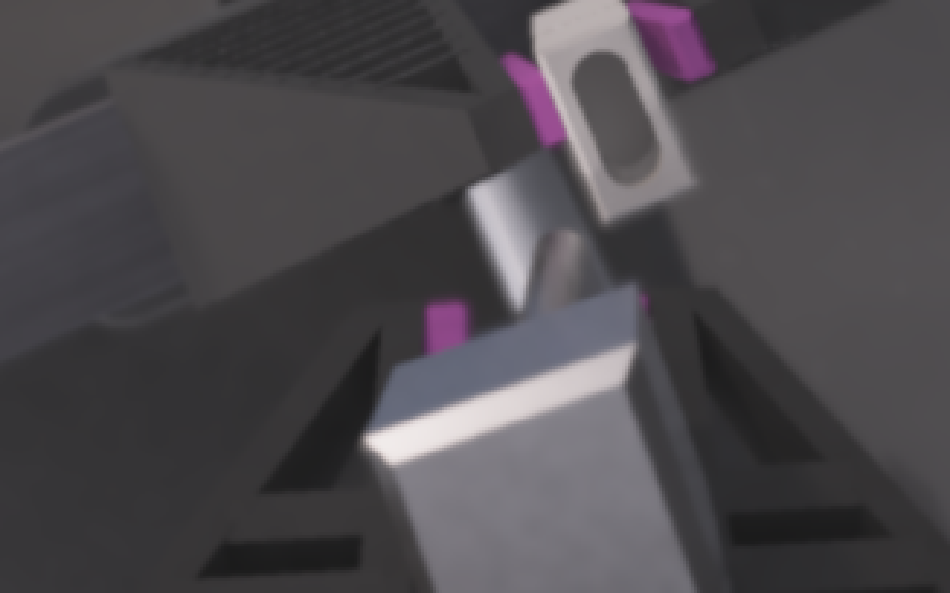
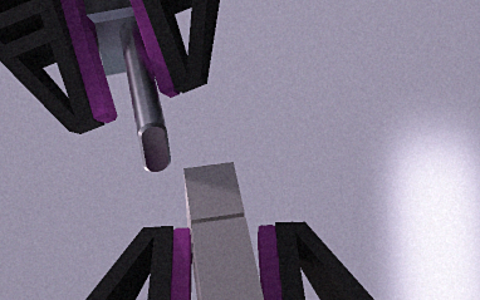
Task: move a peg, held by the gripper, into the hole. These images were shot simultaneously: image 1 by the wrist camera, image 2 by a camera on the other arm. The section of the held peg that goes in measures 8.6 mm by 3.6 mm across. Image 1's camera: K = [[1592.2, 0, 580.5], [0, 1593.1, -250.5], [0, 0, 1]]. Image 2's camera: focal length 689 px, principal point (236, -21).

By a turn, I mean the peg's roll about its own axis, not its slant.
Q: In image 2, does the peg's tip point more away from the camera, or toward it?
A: Toward

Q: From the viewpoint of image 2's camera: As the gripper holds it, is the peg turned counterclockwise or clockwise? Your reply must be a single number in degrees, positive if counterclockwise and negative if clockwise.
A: -17.3

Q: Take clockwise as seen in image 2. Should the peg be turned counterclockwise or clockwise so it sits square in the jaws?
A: Counterclockwise

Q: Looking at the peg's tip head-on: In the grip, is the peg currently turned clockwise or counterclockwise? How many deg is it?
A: 17.3° clockwise

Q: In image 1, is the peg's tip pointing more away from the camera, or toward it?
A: Away
